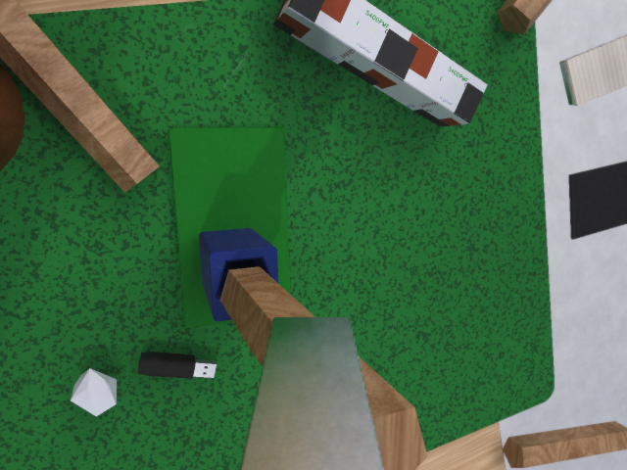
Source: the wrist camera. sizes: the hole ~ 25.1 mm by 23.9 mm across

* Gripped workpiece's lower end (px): [244, 289]
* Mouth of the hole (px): [245, 284]
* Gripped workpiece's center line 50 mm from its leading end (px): [283, 334]
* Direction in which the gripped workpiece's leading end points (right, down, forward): [-0.39, -0.19, 0.90]
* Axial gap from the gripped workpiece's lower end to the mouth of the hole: 2.6 mm
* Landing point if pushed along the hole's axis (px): [243, 287]
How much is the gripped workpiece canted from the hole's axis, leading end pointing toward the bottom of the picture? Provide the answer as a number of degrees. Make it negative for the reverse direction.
-2
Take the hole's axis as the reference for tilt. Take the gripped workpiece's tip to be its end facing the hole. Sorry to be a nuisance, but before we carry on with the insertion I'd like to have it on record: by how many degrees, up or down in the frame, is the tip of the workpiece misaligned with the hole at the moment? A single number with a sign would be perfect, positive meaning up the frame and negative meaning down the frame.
+2°
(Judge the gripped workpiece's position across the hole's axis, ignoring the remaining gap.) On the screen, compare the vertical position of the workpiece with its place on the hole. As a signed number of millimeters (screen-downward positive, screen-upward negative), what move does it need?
-1.5 mm
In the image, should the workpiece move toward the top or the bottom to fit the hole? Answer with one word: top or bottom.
top
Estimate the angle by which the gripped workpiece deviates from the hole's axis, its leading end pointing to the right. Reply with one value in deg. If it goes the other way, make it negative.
-5
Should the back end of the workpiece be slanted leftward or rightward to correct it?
It should be slanted leftward.
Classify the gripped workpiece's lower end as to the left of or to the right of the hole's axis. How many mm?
Left, 0.9 mm
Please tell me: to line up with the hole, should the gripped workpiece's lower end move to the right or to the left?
Right
